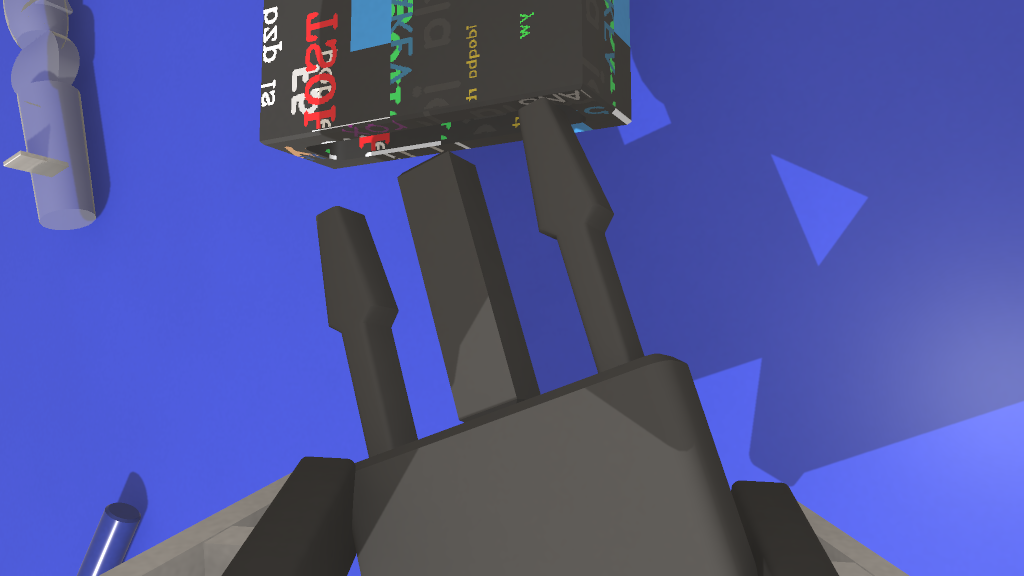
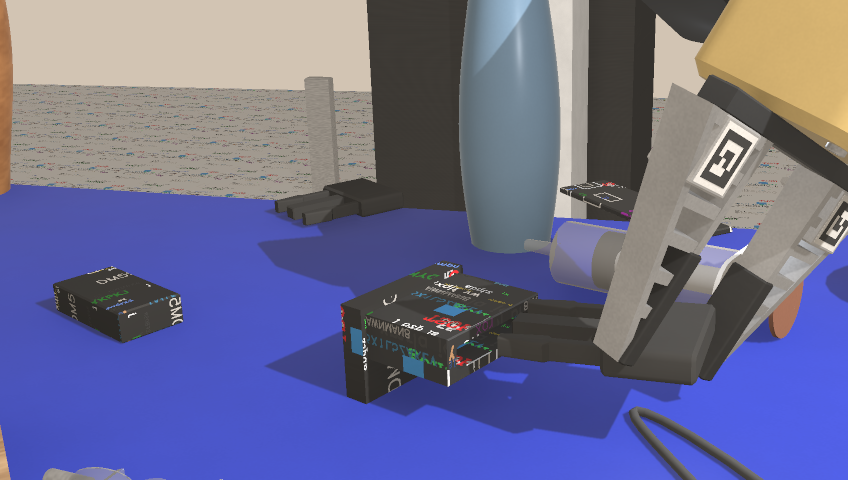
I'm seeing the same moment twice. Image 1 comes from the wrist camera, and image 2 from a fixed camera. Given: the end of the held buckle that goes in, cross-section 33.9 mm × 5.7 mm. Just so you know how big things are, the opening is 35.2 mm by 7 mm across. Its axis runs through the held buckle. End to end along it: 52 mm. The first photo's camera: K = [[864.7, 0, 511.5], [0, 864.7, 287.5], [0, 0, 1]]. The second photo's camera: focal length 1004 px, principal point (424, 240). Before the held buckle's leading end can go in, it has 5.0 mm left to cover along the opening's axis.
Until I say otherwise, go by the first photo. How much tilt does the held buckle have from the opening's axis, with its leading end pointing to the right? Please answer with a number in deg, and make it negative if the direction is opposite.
-14.2

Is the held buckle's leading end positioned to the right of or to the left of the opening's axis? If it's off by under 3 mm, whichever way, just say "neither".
neither

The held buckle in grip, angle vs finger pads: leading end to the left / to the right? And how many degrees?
18.6 degrees left

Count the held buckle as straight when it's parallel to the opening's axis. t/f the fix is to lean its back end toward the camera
false

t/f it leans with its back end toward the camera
true

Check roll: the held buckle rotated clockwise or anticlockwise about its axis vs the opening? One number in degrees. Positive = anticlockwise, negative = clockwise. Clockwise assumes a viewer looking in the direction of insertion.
-0.5

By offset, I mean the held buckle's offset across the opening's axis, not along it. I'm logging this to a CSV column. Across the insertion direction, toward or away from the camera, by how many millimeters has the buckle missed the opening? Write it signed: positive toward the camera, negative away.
5

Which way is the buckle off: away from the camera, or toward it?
toward

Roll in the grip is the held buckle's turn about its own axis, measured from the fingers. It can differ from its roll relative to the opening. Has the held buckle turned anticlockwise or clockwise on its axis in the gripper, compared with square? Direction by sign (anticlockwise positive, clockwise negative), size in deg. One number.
27.0
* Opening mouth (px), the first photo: (438, 135)
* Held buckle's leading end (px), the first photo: (435, 167)
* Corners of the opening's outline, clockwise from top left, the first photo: (300, 147), (565, 102), (591, 121), (337, 161)
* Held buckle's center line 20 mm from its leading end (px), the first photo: (481, 338)
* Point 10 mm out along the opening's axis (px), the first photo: (437, 220)
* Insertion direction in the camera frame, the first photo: [0.00, -0.99, 0.12]
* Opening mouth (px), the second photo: (496, 338)
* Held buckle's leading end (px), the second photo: (515, 326)
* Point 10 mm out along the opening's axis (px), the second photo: (525, 346)
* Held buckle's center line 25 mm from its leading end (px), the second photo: (603, 334)
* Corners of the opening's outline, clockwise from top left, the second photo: (456, 347), (532, 307), (532, 329), (456, 371)
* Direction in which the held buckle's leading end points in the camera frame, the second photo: [-0.92, -0.05, 0.39]
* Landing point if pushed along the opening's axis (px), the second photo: (500, 321)
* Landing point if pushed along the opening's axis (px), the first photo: (436, 122)

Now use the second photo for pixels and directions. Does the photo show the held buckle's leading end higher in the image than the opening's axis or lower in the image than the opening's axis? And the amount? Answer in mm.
5 mm higher

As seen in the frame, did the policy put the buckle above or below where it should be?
Above
